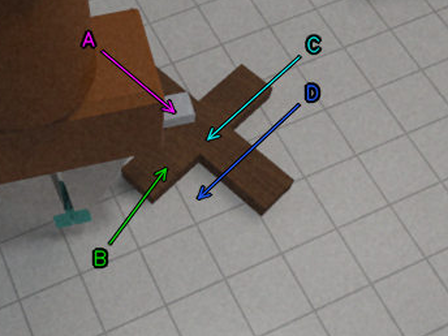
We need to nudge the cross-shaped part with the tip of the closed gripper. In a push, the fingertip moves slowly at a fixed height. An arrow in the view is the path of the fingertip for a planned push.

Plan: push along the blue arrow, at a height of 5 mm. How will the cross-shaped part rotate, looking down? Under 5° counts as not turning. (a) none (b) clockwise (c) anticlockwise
b
